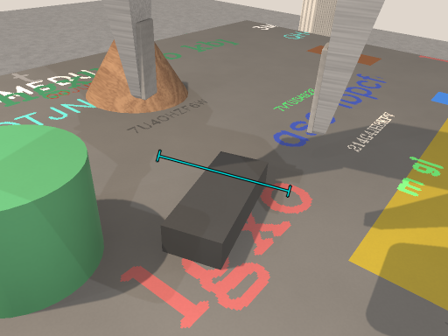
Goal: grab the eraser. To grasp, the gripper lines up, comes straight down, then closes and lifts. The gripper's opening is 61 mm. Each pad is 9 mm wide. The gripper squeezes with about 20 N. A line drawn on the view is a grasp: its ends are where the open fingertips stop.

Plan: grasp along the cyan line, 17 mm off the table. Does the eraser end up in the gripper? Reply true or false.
false
